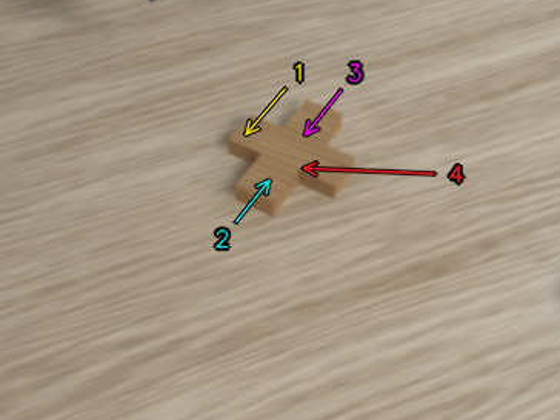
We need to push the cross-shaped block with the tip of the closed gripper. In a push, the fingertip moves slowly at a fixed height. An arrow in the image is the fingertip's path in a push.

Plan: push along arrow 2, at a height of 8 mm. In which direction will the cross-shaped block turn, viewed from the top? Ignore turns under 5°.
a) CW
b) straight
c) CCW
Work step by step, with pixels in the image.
The push goes from (235, 222) to (269, 180).
In the image, it goes mostly up.
The center of mass is at (290, 155).
The push's line passes through the center of mass.
Pushing up, through the center of mass, slides it with almost no turn.
Answer: b
